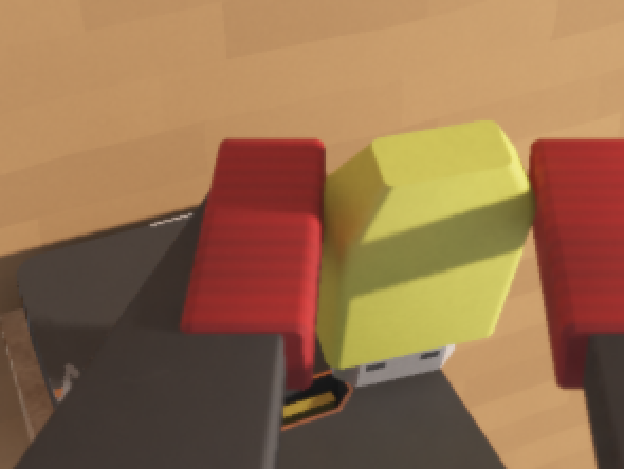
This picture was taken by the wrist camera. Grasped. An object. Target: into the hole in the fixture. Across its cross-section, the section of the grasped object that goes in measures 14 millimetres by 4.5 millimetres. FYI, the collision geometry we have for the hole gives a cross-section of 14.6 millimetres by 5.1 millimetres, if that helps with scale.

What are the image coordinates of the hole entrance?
(286, 406)

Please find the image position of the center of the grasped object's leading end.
(392, 361)

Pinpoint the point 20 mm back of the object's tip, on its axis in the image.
(415, 266)

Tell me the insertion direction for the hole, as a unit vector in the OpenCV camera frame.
[-0.03, 0.76, 0.64]

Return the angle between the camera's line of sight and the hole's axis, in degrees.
41

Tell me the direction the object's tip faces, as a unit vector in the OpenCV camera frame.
[-0.11, 0.57, 0.82]

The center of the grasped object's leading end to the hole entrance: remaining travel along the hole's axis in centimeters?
0.19 cm

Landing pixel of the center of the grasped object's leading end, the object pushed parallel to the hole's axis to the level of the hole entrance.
(392, 372)

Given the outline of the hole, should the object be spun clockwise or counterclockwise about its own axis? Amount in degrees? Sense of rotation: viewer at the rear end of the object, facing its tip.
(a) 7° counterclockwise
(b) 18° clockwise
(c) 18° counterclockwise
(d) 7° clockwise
a

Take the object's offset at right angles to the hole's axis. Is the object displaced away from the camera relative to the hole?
Yes

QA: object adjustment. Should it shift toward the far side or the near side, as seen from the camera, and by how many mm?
Near side, 4.9 mm

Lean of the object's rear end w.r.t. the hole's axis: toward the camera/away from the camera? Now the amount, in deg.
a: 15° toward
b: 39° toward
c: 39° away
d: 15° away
a

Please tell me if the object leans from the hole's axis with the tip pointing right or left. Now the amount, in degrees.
4° left
